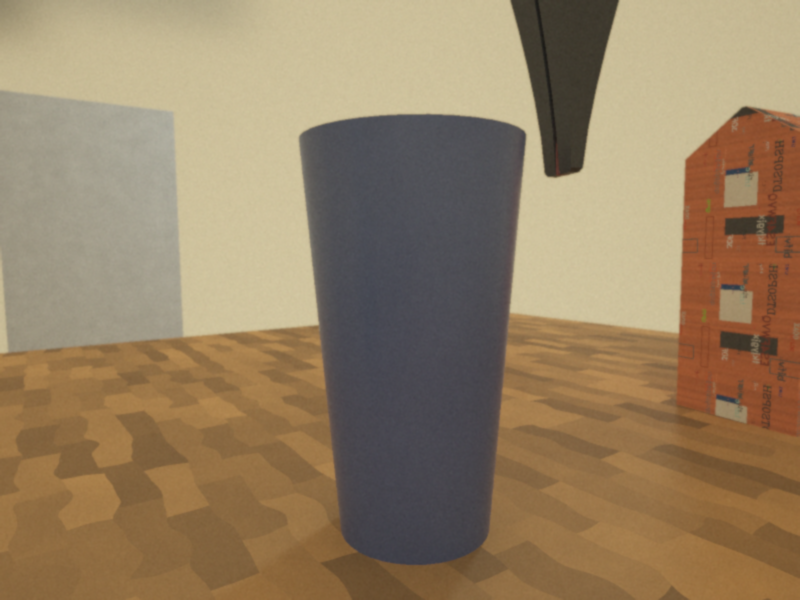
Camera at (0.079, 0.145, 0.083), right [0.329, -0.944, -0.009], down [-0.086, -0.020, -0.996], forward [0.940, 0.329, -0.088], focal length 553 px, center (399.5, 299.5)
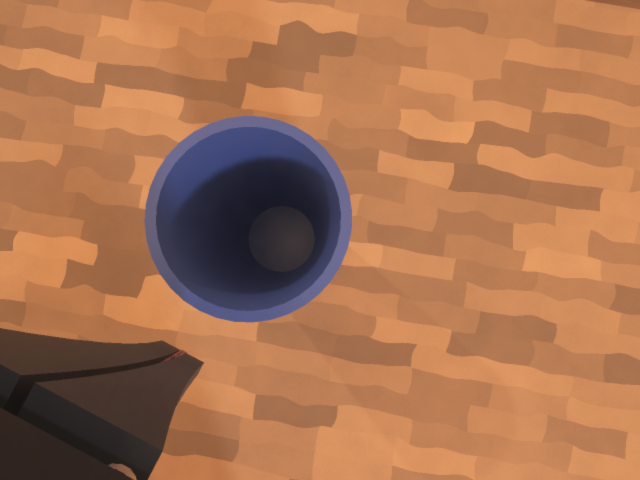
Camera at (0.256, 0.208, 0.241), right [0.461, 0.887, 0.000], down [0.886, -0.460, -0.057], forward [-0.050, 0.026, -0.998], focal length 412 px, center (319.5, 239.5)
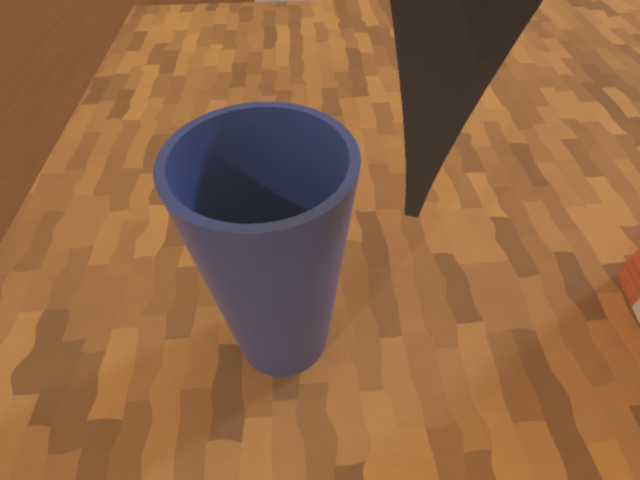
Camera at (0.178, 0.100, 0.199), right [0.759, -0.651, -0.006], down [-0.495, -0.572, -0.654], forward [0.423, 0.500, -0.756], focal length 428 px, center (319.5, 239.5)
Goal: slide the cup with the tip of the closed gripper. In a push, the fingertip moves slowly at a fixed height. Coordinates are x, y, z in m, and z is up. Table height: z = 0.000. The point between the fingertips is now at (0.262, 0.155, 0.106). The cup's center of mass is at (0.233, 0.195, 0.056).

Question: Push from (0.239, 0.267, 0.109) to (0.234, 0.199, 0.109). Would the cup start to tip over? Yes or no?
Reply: Yes
